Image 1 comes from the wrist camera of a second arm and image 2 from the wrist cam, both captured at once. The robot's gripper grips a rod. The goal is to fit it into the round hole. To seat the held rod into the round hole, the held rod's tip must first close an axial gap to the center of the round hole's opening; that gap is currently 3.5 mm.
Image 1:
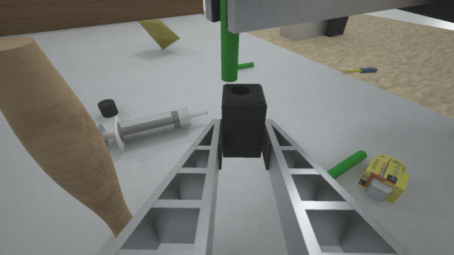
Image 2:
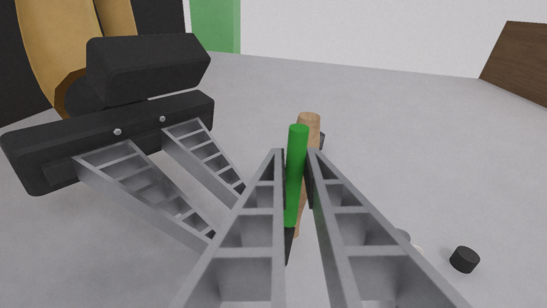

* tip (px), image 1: [229, 78]
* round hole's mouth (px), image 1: [240, 90]
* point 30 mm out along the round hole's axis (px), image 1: [242, 26]
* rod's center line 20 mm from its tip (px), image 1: [229, 38]
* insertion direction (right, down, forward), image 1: [0.01, 0.80, 0.60]
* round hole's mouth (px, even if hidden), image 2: [270, 224]
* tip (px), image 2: [288, 221]
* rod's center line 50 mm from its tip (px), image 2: [298, 136]
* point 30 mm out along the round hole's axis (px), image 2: [276, 180]
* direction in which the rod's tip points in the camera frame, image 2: [-0.05, 0.85, 0.52]
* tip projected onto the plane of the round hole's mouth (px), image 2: [287, 225]
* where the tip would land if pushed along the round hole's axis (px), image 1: [229, 84]
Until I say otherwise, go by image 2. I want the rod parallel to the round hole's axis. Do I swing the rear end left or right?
right
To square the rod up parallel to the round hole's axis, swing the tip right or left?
left
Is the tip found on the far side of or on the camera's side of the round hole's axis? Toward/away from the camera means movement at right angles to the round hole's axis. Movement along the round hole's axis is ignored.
far side
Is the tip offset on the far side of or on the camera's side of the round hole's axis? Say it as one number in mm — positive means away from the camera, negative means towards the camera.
1.4
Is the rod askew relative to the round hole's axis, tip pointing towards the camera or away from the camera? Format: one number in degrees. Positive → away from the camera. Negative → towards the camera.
-0.9
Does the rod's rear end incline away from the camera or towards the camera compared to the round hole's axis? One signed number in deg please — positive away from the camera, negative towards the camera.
0.9
